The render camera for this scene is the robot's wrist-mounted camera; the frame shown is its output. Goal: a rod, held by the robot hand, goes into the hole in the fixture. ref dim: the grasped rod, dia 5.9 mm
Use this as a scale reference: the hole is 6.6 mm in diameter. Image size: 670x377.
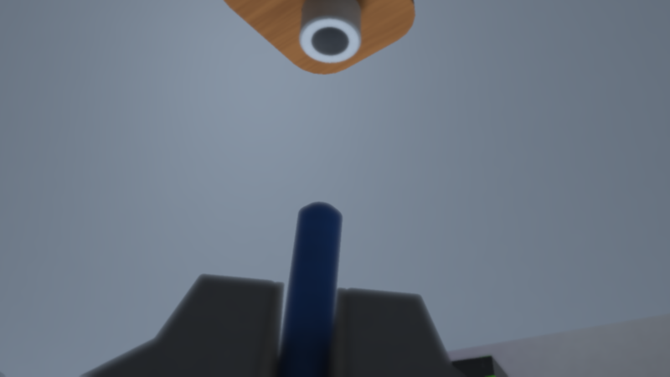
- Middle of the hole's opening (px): [330, 41]
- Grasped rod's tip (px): [321, 210]
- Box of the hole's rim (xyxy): [311, 26, 349, 55]
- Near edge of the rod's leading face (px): [321, 202]
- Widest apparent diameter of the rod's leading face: 28 px
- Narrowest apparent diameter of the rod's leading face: 15 px
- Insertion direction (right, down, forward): [0.02, -0.79, 0.62]
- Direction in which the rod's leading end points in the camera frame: [0.08, -0.78, 0.62]
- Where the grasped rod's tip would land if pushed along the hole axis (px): [328, 35]

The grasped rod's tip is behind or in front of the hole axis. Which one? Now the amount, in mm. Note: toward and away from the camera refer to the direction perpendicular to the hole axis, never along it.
In front, 1.3 mm

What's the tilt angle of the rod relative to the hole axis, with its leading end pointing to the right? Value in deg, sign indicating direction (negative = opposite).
3

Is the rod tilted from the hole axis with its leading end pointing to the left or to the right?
Right
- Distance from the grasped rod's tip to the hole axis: 1.3 mm
